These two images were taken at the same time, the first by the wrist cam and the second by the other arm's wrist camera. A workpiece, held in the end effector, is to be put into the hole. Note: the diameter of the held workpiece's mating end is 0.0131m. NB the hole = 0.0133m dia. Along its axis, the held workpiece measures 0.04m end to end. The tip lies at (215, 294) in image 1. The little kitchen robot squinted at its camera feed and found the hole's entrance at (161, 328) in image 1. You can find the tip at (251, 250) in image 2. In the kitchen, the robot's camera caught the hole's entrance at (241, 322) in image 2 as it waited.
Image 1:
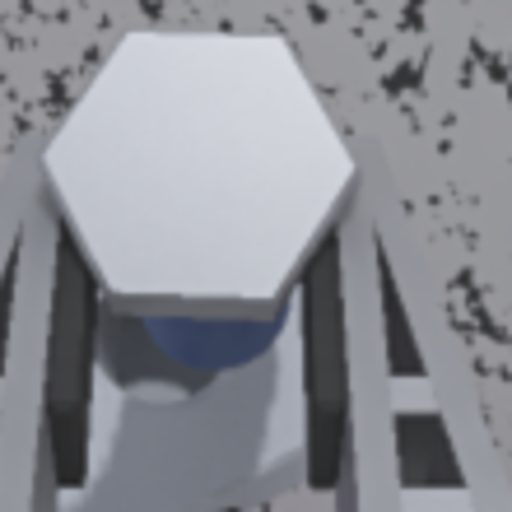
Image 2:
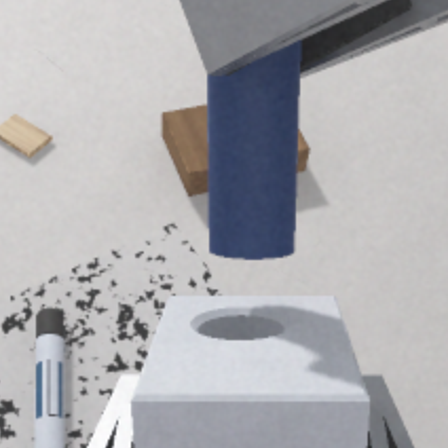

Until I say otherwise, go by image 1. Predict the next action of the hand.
Swing the workpiece's rear end 2° left, pivoting on its tip. Move the workpiece 6 mm left and 1 mm down in the image. Then push it straight in.
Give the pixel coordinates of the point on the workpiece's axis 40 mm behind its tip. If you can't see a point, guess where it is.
(198, 163)
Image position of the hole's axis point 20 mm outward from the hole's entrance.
(136, 283)
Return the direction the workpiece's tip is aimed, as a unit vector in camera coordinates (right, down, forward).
[0.02, 0.29, 0.96]
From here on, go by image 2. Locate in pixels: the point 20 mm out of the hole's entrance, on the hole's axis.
(239, 187)
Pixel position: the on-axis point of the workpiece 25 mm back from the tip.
(253, 72)
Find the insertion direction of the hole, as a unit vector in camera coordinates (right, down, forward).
[0.00, 0.91, 0.41]
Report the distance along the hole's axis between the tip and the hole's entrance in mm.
10 mm
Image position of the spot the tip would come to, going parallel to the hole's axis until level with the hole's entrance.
(252, 311)
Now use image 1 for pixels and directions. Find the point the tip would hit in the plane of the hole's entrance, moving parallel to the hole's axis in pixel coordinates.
(222, 316)
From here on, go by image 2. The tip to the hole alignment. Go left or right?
Left
